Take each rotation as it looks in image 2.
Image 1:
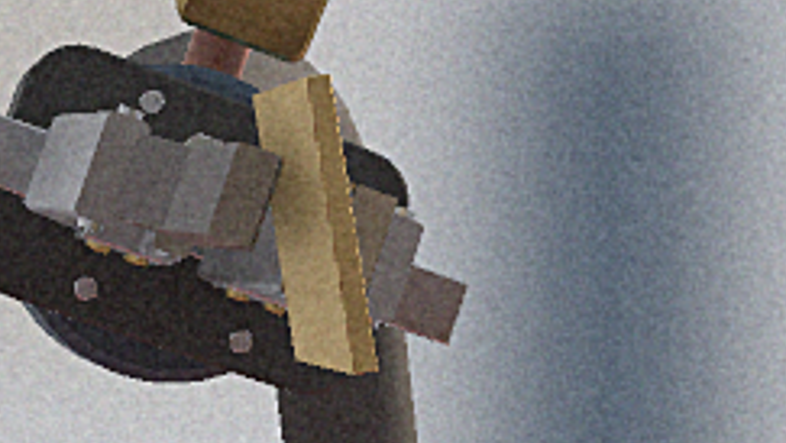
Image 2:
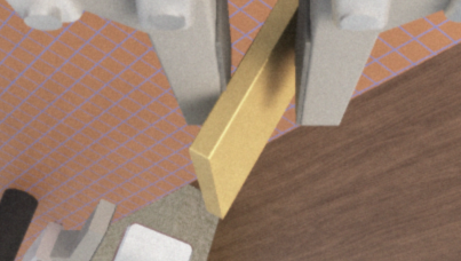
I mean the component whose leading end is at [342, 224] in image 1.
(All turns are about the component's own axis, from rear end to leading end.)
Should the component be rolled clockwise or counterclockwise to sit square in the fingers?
Counterclockwise
